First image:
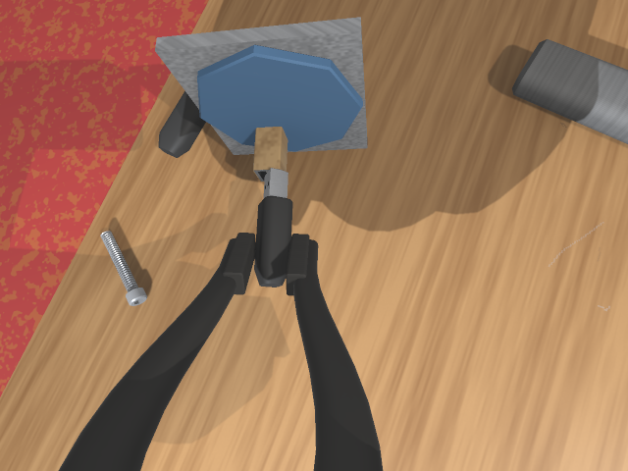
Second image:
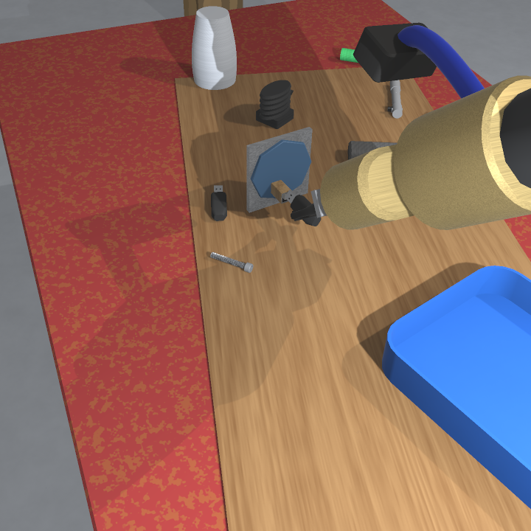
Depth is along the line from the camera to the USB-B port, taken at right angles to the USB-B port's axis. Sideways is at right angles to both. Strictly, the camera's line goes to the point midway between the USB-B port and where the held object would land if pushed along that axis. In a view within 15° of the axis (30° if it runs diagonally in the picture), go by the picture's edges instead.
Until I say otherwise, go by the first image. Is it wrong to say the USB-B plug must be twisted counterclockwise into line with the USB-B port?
No
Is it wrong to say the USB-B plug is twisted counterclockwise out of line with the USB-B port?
Yes
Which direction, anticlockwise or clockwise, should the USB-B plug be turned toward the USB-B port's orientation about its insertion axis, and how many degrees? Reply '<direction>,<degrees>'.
anticlockwise,32
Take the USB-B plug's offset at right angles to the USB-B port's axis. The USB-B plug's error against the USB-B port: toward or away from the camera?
Toward
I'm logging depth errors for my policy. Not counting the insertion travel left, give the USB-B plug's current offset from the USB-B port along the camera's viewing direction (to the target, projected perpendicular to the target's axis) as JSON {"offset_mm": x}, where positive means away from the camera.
{"offset_mm": -3}
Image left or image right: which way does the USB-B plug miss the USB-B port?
Image right
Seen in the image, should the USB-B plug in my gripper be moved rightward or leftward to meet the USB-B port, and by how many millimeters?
Leftward, 3 mm
